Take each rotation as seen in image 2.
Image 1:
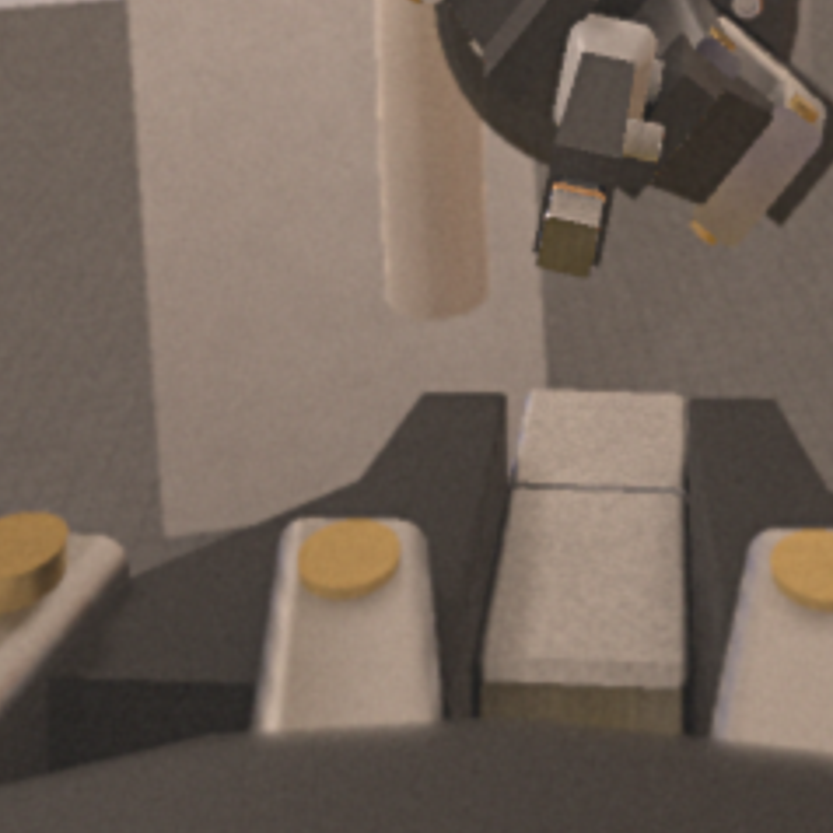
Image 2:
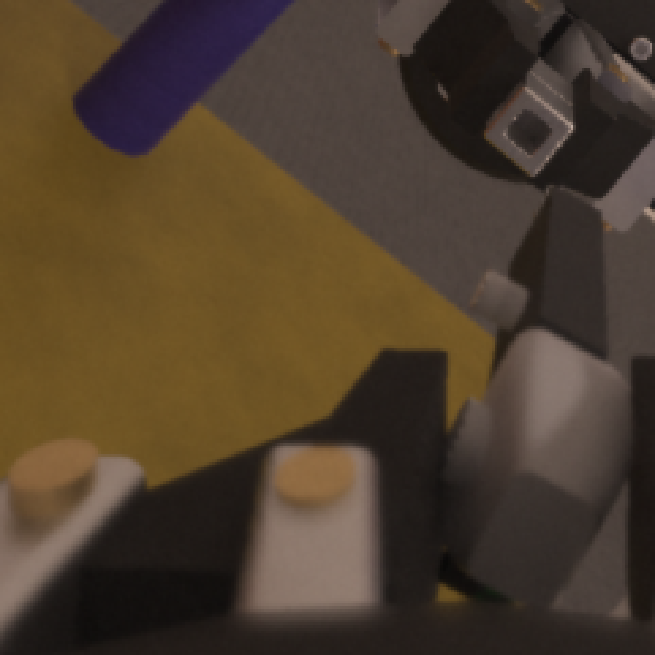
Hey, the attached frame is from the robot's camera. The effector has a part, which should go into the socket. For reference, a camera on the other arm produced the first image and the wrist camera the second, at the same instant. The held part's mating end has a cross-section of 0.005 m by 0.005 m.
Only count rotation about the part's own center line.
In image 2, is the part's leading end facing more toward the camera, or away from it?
away
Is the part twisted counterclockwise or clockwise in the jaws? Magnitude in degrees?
27.3 degrees clockwise
